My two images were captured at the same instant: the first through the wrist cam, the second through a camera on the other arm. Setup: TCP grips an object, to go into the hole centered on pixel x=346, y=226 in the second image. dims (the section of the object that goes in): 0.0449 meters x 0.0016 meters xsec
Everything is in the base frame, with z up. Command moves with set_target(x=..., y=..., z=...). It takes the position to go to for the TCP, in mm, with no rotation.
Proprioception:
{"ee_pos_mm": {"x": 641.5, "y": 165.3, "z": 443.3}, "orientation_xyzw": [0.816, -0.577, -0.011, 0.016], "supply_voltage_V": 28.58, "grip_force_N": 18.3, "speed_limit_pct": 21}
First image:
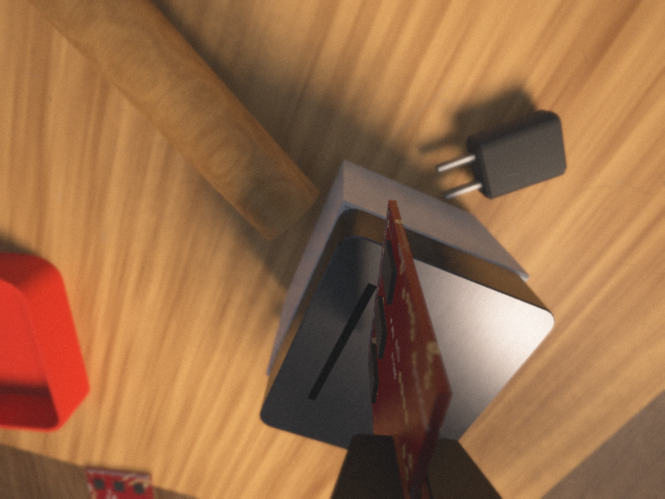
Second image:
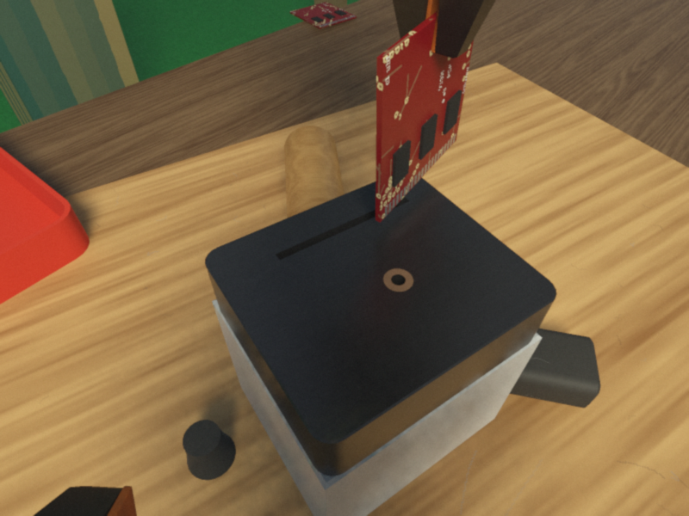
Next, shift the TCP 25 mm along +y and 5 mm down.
set_target(x=641.5, y=190.3, z=438.3)
